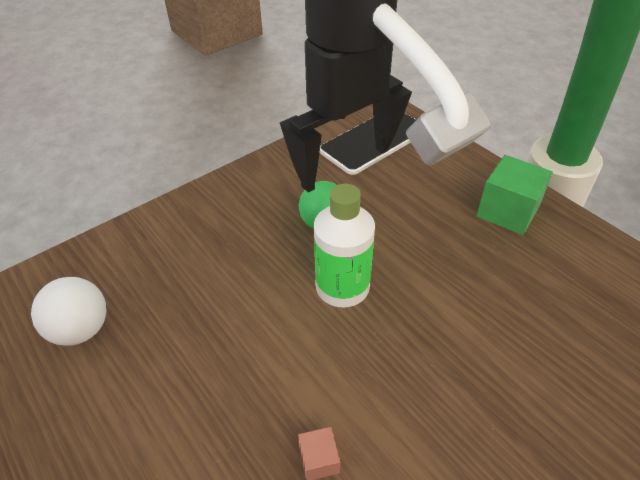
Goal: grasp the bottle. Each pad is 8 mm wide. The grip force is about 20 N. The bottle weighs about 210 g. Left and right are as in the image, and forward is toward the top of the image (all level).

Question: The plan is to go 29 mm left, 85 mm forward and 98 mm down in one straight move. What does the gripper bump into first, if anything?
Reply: Nothing
